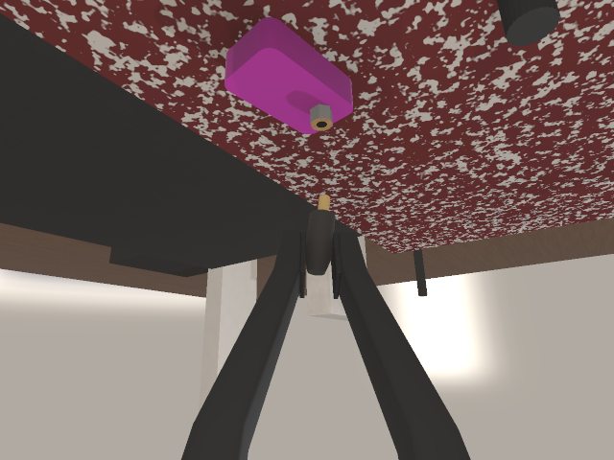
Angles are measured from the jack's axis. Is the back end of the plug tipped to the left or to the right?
left

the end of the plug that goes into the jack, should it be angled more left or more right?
left

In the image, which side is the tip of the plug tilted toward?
Right

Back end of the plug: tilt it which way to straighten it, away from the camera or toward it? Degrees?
Away from the camera, 7.6°
